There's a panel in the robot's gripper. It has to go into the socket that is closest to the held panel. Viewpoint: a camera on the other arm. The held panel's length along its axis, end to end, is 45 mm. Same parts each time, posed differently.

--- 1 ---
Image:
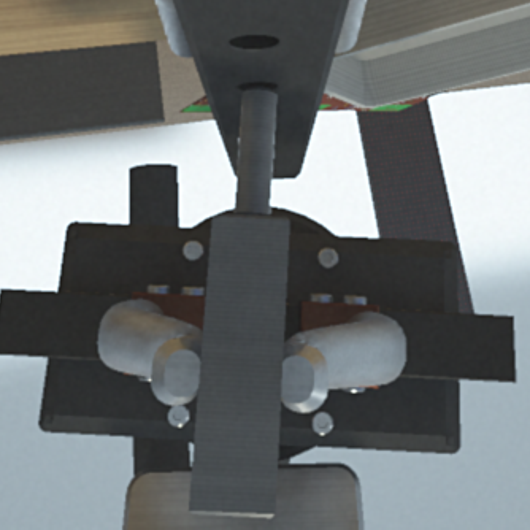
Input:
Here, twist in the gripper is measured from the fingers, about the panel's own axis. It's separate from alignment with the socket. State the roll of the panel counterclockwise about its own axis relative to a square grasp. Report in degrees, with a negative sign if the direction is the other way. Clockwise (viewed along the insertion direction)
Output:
-1
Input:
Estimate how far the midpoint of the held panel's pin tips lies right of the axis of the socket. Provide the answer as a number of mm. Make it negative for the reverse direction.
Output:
0.0
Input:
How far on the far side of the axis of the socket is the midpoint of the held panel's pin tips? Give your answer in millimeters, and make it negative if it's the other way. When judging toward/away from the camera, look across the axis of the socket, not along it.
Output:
0.0
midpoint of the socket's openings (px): (259, 111)

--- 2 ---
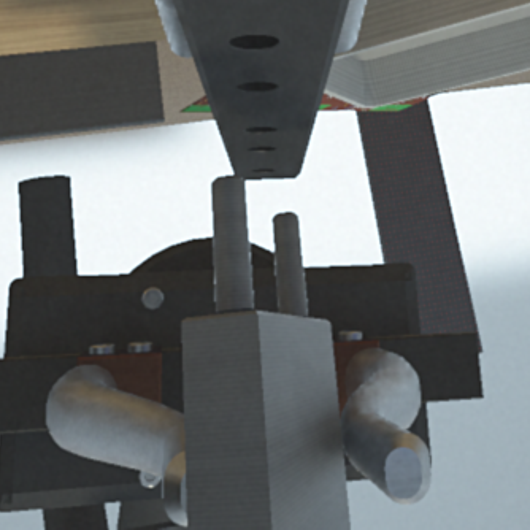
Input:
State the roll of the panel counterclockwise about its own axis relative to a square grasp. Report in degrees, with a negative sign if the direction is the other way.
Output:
24
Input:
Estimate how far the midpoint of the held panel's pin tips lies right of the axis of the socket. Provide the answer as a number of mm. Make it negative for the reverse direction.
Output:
-0.2
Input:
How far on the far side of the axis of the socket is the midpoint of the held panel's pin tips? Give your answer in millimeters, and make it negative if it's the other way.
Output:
0.2
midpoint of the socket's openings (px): (259, 111)

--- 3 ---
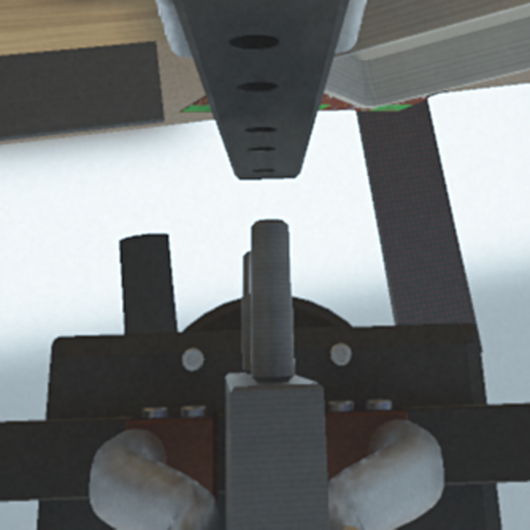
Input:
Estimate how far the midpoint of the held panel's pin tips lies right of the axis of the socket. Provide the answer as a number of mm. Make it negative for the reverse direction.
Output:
0.0
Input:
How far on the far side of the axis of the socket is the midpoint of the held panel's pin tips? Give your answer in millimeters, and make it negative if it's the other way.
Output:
-8.7
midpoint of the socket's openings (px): (259, 111)

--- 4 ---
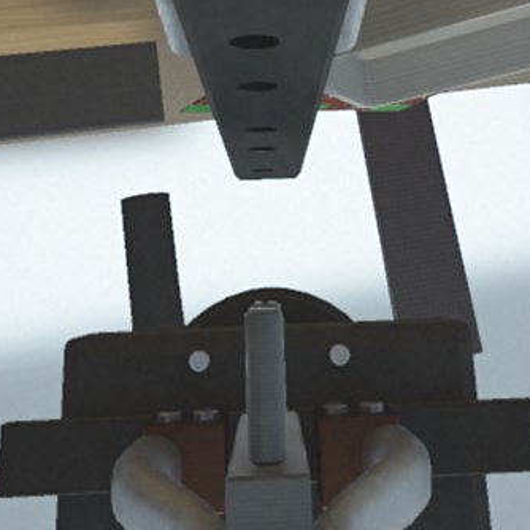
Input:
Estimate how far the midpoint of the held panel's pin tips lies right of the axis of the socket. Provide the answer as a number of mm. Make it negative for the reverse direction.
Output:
0.0
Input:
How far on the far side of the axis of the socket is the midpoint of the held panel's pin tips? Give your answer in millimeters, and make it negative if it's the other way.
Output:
0.0
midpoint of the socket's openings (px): (259, 111)
